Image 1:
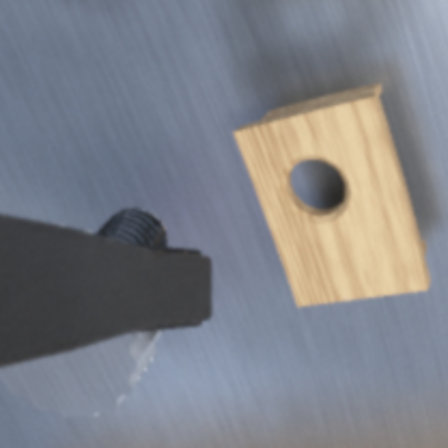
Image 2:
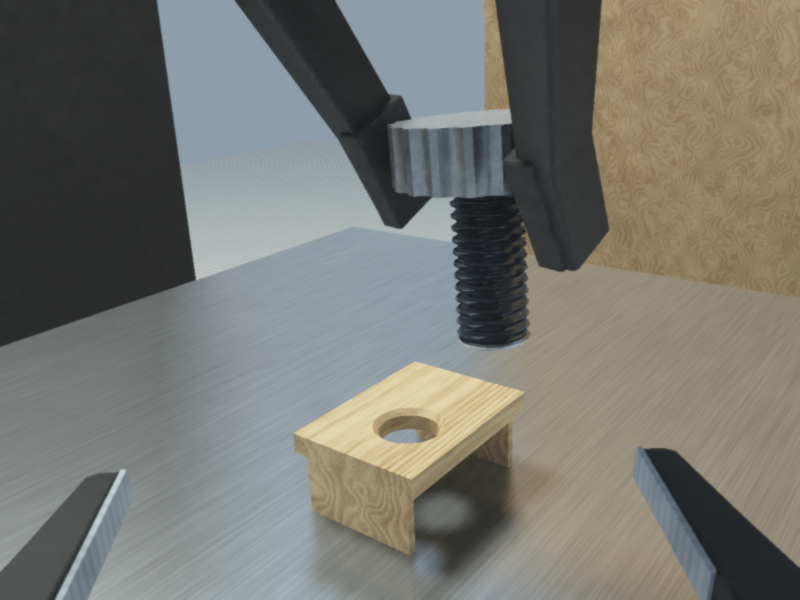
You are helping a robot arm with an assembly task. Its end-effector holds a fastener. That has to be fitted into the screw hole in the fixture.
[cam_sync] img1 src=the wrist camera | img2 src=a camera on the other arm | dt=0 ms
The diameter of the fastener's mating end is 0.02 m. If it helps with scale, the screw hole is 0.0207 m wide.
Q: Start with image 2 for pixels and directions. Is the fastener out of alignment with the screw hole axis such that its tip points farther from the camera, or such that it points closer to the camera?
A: closer
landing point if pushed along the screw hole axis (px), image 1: (195, 179)
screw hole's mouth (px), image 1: (314, 190)
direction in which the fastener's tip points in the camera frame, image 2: [0.08, 0.95, 0.31]
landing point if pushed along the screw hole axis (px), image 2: (493, 481)
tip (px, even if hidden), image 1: (139, 235)
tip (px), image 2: (493, 338)
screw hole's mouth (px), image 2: (408, 424)
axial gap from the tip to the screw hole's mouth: 4.54 cm
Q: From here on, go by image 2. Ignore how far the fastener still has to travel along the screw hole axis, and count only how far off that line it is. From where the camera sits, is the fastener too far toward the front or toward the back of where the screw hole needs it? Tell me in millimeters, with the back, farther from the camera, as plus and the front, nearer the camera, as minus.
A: -34.1 mm
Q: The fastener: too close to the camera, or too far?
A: Too close
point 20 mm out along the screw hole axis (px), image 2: (406, 371)
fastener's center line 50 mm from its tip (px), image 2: (484, 153)
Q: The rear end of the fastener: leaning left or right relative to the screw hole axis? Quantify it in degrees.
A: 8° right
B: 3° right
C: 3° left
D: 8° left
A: C
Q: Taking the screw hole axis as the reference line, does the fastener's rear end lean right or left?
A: left
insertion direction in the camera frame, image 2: [0.04, 0.93, 0.35]
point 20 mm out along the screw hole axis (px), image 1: (299, 214)
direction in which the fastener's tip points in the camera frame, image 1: [0.40, -0.57, 0.71]
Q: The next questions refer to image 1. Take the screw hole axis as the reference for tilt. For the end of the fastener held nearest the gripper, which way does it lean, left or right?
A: right
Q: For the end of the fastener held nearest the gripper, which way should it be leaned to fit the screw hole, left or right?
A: left
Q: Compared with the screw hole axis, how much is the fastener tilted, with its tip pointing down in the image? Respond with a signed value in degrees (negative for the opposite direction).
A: +1
